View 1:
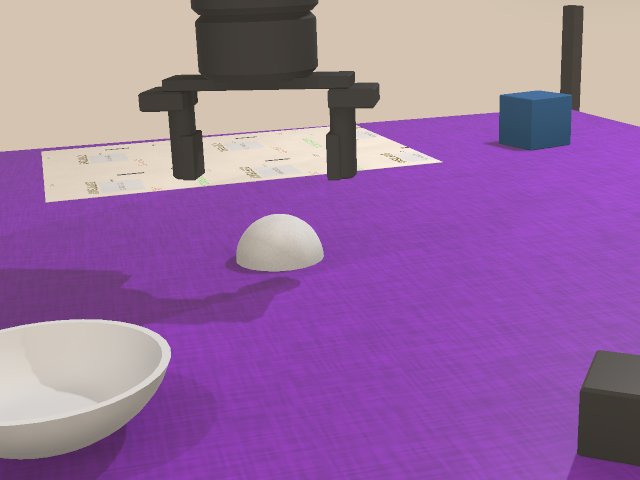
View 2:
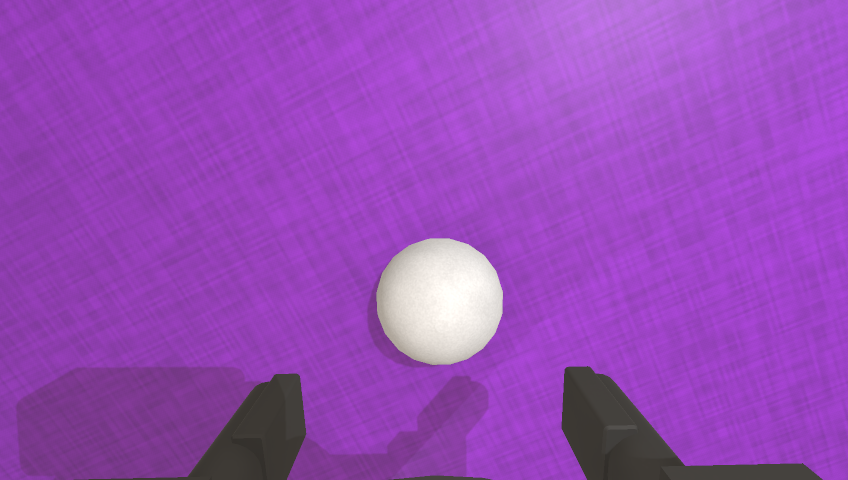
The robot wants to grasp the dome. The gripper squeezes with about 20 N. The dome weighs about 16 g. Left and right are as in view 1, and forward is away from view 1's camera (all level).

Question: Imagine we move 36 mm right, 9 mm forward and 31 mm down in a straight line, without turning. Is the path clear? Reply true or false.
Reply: false
